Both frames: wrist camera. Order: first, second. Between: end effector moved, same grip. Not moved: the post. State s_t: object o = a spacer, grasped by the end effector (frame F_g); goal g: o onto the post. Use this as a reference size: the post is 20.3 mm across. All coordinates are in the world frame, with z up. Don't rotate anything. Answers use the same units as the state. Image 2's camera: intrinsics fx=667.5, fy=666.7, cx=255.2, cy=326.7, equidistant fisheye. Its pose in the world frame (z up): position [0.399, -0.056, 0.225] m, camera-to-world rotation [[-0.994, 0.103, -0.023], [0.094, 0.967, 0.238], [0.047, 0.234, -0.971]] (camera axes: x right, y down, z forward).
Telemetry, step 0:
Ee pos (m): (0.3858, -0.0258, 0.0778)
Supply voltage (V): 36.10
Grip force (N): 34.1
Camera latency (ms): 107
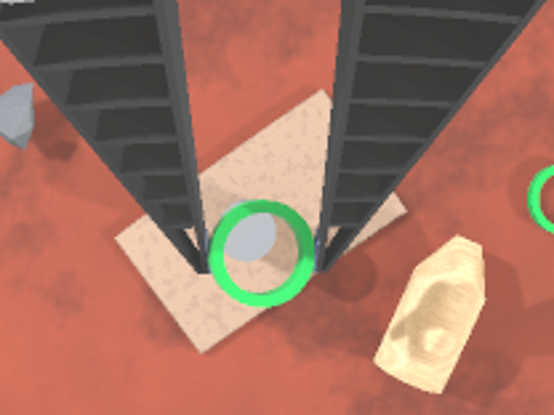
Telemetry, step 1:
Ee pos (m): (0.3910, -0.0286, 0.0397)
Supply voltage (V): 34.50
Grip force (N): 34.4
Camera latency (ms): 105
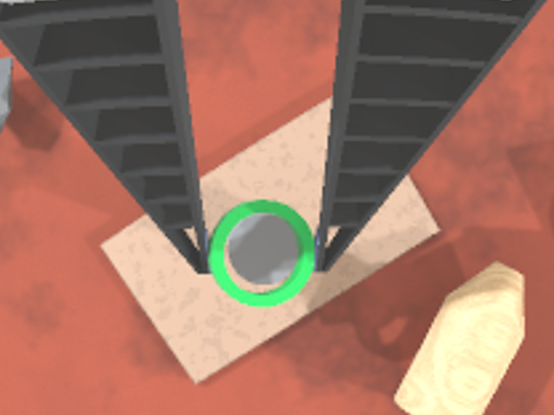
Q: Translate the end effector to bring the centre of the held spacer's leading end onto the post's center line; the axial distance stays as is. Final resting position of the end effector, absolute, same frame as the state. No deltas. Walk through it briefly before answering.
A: Now at (0.3910, -0.0286, 0.0397)
Move by (-0.0016, 0.0001, 0.0000)
x: 0.3910 - 0.0016 = 0.3894
y: -0.0286 + 0.0001 = -0.0285
z: 0.0397 + 0.0000 = 0.0397
Answer: (0.3894, -0.0285, 0.0397)
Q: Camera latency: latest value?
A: 105 ms
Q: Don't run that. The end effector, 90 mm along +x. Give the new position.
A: (0.4810, -0.0286, 0.0397)
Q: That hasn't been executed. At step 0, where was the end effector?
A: (0.3858, -0.0258, 0.0778)
